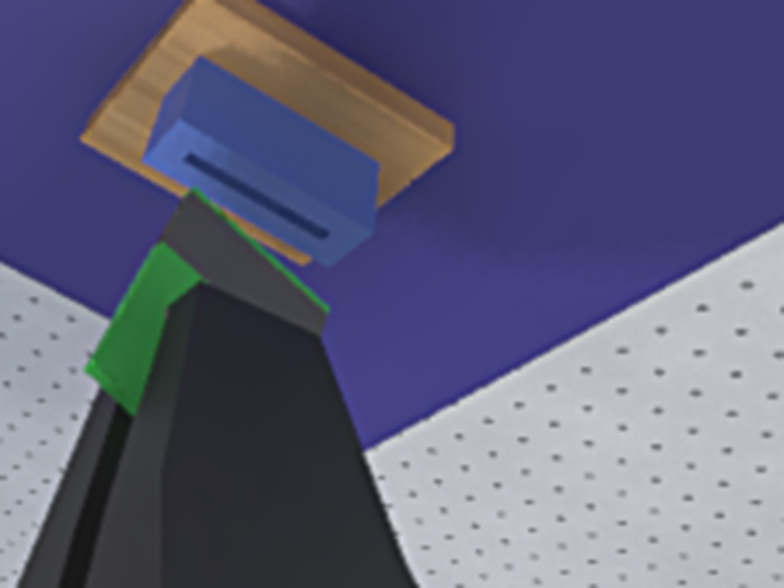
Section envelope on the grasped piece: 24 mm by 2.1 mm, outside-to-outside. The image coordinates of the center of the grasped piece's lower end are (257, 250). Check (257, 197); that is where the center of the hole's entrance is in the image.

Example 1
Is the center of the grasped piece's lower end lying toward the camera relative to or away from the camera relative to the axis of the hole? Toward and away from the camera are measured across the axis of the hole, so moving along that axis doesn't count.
toward

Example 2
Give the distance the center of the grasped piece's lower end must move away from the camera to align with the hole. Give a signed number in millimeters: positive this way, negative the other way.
4

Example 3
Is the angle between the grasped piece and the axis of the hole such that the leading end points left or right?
right

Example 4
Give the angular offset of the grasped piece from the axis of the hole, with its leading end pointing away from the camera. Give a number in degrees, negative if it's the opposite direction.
12

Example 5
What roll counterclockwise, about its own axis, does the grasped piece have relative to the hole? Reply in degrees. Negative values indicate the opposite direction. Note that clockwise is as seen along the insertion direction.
-5

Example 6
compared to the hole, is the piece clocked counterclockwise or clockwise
clockwise

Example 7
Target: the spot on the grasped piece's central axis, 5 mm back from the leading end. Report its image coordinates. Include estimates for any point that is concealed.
(247, 274)

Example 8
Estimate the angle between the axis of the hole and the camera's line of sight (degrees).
49°

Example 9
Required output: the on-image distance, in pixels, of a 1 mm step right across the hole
7.0

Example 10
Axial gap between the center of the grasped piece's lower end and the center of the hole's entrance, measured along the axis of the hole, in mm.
12 mm

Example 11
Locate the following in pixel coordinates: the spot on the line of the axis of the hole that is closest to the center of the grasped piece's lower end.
(243, 267)

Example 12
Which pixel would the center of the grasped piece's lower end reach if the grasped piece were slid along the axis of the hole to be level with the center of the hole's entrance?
(271, 179)

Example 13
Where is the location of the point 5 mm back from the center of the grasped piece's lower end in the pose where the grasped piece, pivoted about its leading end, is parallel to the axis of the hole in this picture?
(251, 281)
